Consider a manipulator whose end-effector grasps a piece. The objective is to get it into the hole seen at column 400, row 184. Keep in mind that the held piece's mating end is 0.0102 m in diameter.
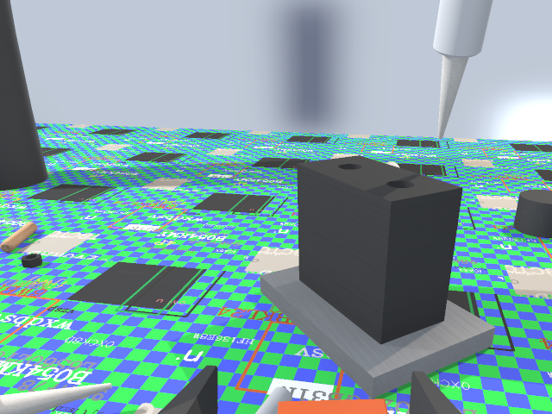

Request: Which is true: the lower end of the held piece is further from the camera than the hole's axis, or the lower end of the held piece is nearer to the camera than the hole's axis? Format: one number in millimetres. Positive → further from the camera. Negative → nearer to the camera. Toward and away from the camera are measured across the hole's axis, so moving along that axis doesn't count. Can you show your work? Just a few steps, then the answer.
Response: Tip at [440, 138], hole at [400, 184]
Gap along the axis ≈ 13.6 mm
Pushed straight in, it lands at [436, 169]
Its miss has a component of 16.6 px further from the camera
Scale that way ≈ 0.59 px/mm
Offset = 16.6 / 0.59 = 28.1 mm
Answer: 28.1

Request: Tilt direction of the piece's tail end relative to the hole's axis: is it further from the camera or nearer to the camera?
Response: Nearer

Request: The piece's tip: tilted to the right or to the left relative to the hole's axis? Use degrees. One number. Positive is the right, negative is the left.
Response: -3

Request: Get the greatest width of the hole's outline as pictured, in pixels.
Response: 28 px

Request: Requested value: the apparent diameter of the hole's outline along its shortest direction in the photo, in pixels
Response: 7 px

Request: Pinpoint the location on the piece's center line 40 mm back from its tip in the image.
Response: [459, 38]

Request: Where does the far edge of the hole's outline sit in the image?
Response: [401, 180]

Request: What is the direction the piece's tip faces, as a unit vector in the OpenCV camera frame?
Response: [0.00, 0.71, 0.71]

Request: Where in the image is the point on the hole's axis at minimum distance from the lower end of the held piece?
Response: [403, 149]

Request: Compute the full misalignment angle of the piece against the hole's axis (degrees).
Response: 19°
